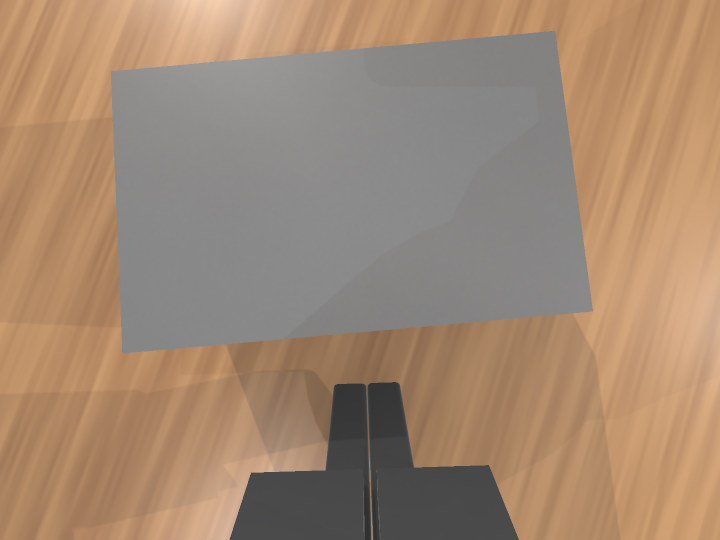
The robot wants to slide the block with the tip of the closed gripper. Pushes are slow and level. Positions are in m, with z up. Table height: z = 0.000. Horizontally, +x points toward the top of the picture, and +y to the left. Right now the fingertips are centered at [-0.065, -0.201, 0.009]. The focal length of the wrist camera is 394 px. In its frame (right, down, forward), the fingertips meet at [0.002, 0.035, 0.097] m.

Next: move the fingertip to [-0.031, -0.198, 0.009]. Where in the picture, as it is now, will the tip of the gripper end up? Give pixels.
[358, 274]

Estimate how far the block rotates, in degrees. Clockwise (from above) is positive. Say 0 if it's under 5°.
0
